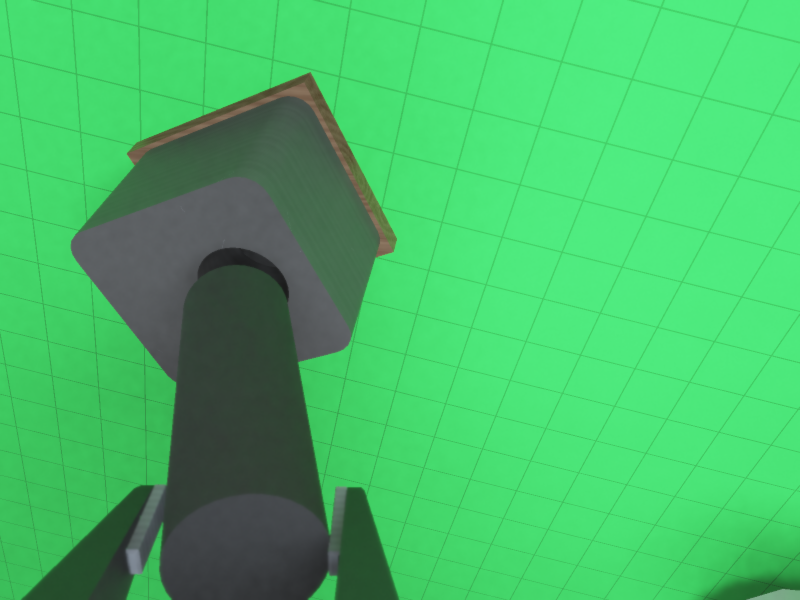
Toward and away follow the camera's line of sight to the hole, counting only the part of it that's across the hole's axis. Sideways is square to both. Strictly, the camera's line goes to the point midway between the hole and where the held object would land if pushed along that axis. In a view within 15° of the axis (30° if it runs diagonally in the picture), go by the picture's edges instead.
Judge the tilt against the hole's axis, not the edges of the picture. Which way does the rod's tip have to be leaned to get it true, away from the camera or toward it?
Toward

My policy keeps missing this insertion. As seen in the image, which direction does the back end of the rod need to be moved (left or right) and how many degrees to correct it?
Left, 12 degrees

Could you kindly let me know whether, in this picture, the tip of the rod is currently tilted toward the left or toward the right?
The tip is tilted toward the left.

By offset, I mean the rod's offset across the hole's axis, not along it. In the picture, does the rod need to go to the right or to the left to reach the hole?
It needs to go to the left.

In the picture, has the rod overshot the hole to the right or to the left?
It has overshot to the right.

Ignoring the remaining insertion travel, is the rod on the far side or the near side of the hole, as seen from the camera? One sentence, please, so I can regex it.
It is on the near side.
